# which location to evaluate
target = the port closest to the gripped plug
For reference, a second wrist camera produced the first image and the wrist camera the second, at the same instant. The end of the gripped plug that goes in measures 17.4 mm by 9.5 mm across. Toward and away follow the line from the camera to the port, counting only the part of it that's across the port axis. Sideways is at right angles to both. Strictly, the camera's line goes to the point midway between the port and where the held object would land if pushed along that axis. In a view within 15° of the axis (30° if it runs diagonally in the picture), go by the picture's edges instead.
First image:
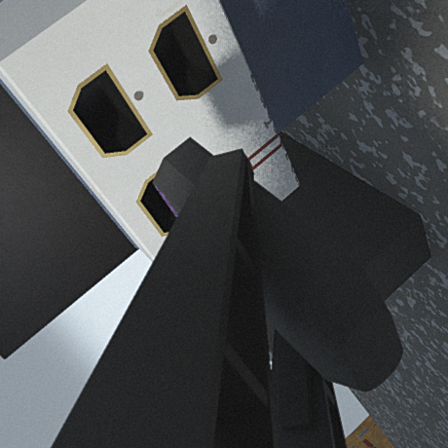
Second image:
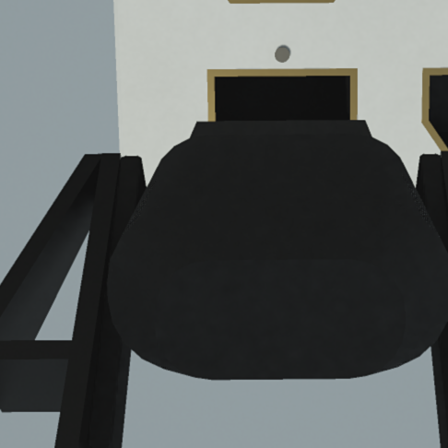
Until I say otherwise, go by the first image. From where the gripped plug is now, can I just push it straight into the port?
Yes. It's lined up and straight, so push it straight in.
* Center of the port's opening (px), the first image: [108, 118]
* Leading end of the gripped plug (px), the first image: [188, 188]
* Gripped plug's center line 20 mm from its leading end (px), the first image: [254, 245]
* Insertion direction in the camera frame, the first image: [-0.59, -0.48, 0.65]
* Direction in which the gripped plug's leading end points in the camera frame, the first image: [-0.59, -0.49, 0.64]
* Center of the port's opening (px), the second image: [282, 113]
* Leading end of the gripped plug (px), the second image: [281, 165]
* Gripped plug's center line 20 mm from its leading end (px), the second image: [281, 213]
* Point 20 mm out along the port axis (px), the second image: [281, 141]
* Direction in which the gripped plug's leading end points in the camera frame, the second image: [-0.01, -0.23, 0.97]
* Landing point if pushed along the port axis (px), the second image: [283, 114]
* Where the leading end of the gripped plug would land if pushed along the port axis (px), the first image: [108, 118]

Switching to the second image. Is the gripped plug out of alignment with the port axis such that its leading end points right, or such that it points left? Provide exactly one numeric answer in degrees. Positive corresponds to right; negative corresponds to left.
0
